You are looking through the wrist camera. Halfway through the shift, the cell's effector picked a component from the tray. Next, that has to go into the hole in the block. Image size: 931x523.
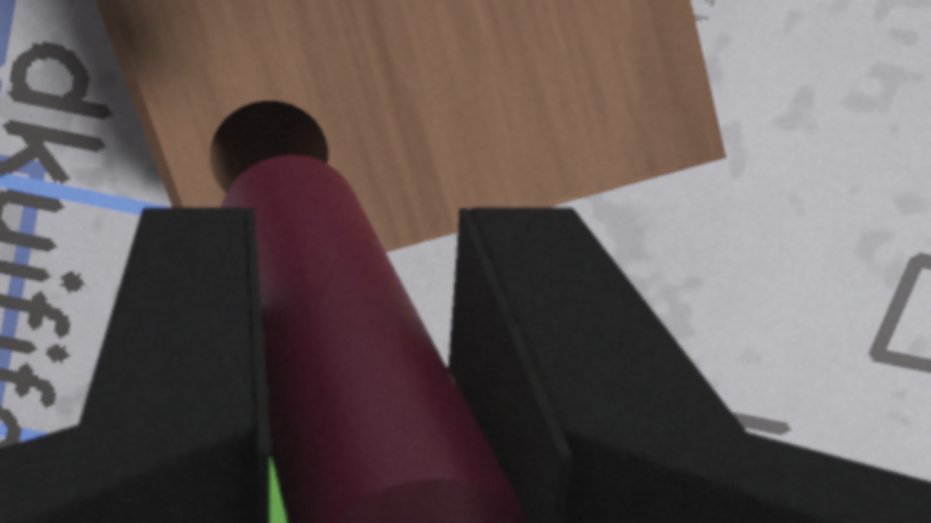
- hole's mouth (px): [268, 156]
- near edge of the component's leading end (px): [279, 164]
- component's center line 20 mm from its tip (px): [330, 331]
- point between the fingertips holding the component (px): [351, 346]
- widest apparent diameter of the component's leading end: 109 px
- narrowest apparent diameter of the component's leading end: 98 px
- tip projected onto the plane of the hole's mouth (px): [273, 124]
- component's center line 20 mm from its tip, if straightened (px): [303, 331]
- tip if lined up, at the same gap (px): [280, 251]

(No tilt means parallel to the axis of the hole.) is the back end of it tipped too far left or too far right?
right

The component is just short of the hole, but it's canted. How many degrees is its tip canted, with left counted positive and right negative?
+6°

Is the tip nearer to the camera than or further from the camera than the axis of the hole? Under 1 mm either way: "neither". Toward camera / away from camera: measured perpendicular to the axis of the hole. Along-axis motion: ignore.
nearer
